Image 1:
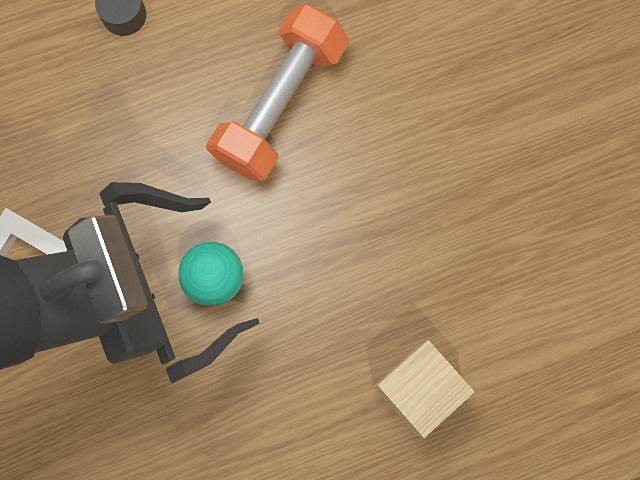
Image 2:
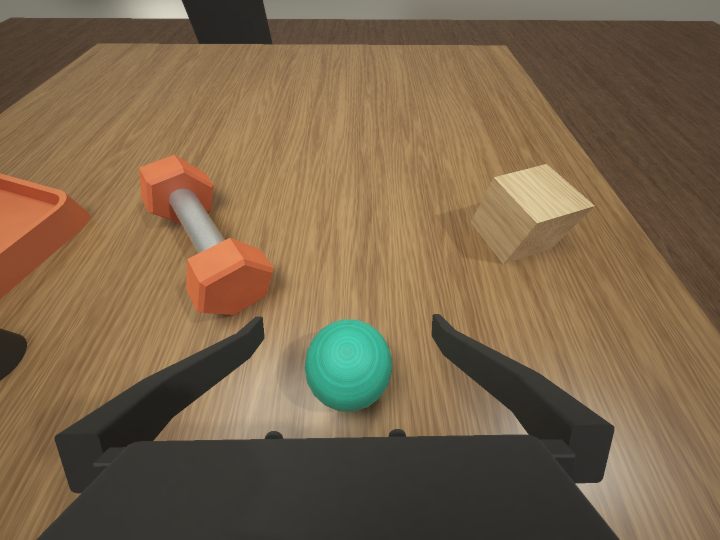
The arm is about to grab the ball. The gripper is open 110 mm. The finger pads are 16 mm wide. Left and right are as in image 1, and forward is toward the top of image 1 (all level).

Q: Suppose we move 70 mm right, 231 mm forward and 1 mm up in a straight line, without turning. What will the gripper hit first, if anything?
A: The dumbbell
